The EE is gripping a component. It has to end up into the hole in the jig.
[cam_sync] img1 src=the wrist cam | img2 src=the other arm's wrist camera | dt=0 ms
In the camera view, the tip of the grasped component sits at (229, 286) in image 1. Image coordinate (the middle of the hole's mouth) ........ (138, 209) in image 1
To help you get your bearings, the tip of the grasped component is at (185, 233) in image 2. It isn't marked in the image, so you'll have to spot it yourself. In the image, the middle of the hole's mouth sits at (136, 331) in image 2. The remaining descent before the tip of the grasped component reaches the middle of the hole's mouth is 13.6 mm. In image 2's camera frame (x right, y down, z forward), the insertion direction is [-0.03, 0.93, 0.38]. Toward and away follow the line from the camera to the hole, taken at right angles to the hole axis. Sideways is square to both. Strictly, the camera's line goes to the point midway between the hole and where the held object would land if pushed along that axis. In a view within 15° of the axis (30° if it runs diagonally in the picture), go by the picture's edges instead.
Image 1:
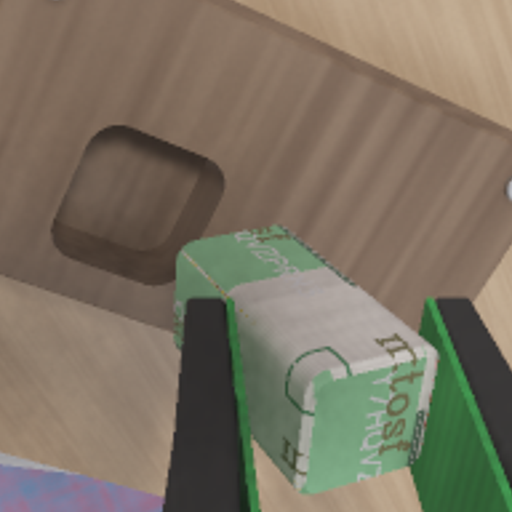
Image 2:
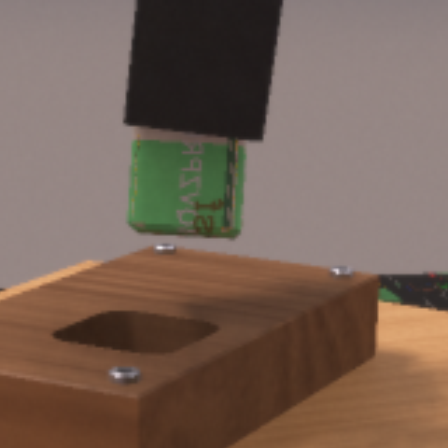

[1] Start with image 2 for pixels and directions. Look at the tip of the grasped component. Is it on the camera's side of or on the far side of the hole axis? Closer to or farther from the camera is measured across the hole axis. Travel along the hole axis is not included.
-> far side
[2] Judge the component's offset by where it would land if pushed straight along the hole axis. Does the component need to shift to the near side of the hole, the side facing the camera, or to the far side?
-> near
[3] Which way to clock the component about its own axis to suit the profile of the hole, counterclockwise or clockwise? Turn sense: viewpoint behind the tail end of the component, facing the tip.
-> clockwise
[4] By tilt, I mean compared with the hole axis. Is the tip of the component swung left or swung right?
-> It's swung left.
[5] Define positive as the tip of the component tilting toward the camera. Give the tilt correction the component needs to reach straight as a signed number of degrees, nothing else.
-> -14.2
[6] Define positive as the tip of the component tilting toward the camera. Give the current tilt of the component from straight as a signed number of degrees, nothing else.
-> 14.2
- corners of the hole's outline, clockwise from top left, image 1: (100, 114), (236, 169), (172, 294), (40, 248)
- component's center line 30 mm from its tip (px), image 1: (345, 401)
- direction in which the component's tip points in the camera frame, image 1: [-0.39, -0.50, 0.78]
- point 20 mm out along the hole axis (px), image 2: (137, 206)
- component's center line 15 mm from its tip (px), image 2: (190, 142)
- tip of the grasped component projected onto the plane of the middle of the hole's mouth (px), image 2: (183, 315)
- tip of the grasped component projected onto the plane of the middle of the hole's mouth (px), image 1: (209, 245)
